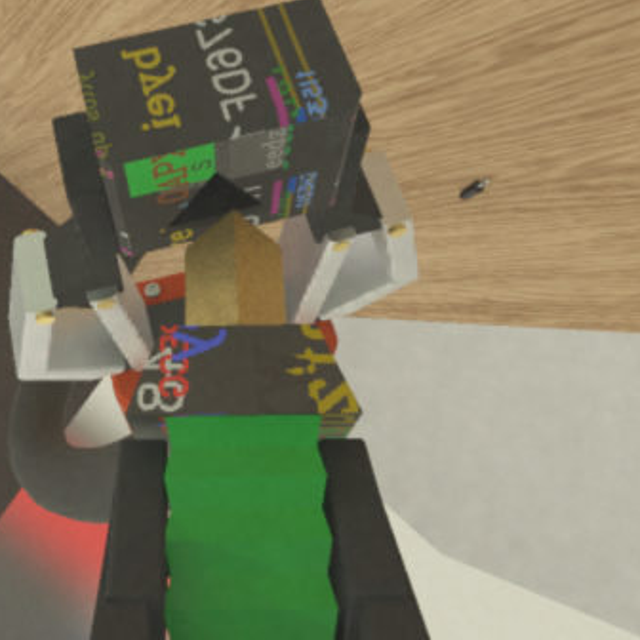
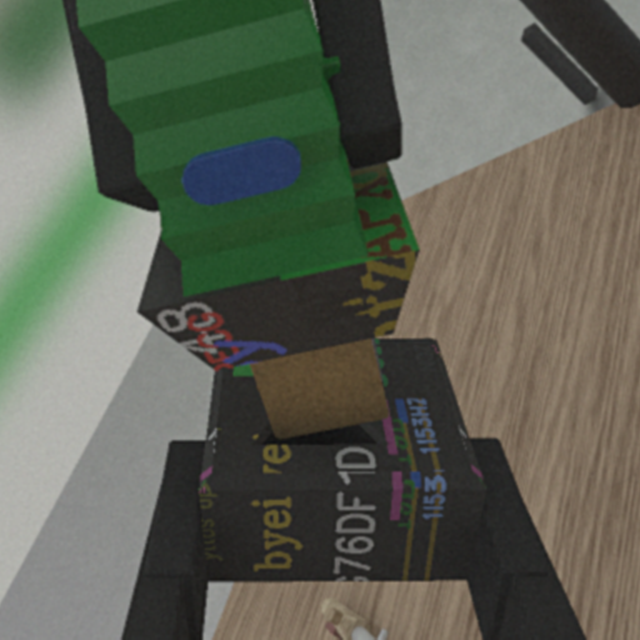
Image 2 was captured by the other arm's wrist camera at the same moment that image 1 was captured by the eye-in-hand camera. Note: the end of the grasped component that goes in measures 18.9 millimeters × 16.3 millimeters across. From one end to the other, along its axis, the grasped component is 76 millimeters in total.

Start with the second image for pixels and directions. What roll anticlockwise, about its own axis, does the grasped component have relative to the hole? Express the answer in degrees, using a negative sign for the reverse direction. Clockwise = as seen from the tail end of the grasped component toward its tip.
0.2
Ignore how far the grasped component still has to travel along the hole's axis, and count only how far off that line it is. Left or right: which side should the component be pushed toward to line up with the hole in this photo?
left
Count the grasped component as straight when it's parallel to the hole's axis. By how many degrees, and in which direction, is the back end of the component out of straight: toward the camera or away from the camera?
1.9°, toward the camera
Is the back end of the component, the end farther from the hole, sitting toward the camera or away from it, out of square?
Toward the camera
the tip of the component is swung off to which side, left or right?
right
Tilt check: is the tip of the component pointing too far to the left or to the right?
right
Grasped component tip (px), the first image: [233, 234]
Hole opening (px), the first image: [216, 206]
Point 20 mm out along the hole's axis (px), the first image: [246, 302]
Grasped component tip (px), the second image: [330, 406]
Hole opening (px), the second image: [318, 416]
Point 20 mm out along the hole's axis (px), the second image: [320, 323]
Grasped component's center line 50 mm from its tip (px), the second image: [251, 136]
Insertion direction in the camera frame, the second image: [0.01, 0.88, 0.47]
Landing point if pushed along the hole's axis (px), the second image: [330, 428]
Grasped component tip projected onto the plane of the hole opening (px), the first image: [226, 211]
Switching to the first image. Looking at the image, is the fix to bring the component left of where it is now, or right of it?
The fix is to bring it left.
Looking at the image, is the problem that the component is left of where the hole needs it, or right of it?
It's right of it.
